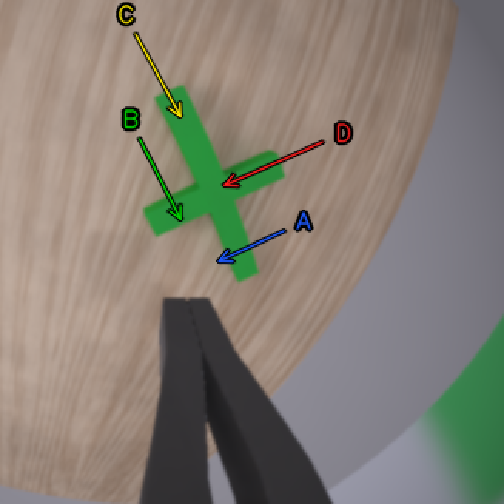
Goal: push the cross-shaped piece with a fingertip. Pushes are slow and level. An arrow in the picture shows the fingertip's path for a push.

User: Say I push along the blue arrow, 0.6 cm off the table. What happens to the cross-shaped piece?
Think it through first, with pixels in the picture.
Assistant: The push goes from (284, 230) to (219, 261).
In the picture, it goes mostly left.
The center of mass is at (215, 191).
The push's line passes below the center of mass.
Pushing left, below the center of mass, turns it clockwise.
Answer: It slides, and turns clockwise by about 25° (seen from above).
